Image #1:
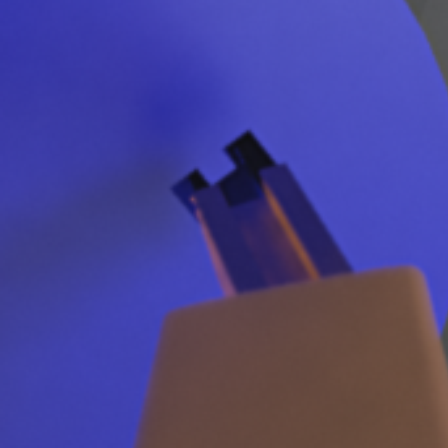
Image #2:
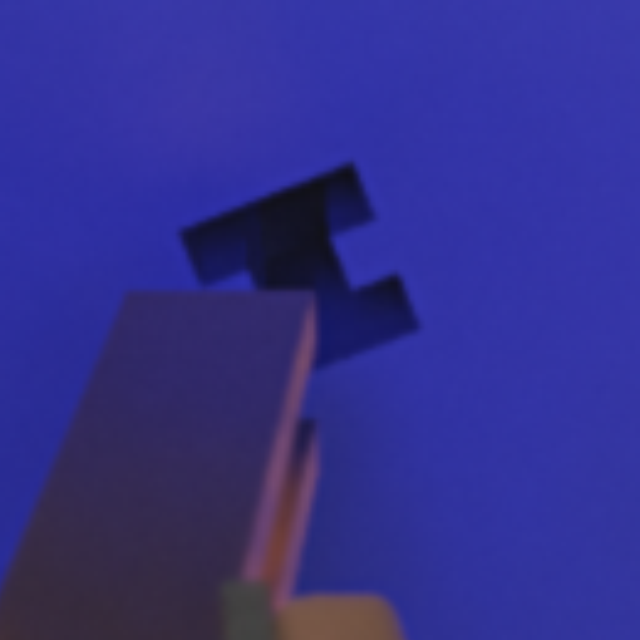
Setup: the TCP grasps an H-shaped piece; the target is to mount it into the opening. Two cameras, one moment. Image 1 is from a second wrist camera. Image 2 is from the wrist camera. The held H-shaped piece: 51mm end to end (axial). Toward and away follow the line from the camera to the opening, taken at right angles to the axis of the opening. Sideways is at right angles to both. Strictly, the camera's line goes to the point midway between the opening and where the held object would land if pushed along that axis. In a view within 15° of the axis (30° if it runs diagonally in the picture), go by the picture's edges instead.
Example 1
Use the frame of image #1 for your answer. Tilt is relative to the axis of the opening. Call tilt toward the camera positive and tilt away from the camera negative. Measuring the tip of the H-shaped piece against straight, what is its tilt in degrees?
-7°
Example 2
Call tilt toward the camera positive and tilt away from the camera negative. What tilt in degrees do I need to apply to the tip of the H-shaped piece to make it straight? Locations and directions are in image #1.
+7°
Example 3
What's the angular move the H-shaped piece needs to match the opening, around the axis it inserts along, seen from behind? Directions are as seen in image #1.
20 degrees counterclockwise
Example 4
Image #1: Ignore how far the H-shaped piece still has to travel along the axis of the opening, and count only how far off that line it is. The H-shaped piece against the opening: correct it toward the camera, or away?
away
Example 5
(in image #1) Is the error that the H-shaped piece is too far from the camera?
No
